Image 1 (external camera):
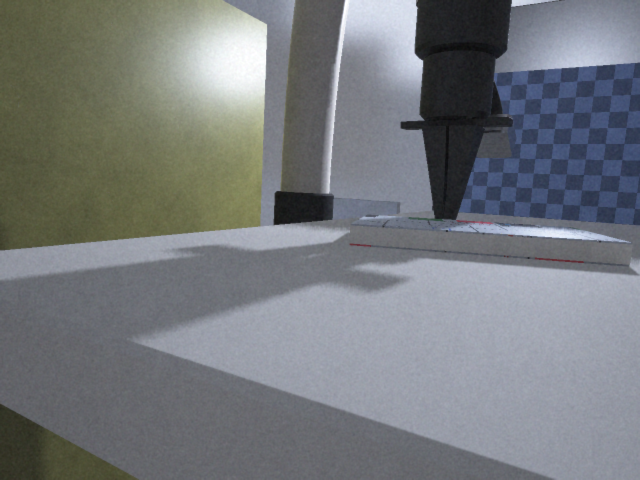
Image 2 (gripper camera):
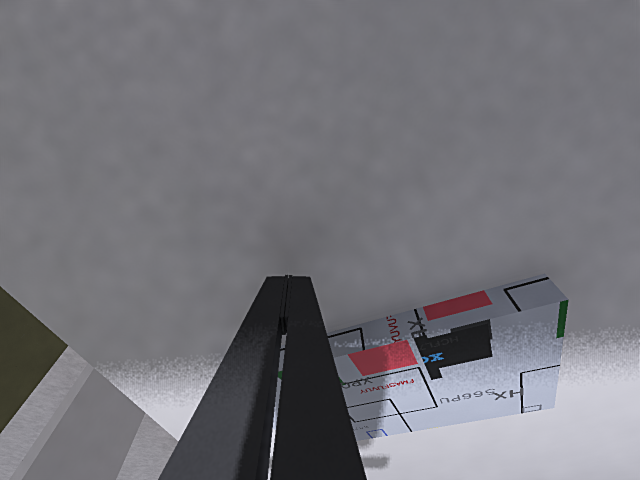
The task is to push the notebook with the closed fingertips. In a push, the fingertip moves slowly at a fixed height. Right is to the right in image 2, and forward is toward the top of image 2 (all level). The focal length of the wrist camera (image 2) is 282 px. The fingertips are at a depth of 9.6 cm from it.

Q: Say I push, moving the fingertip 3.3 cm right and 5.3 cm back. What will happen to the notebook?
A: It slides along with almost no turn.
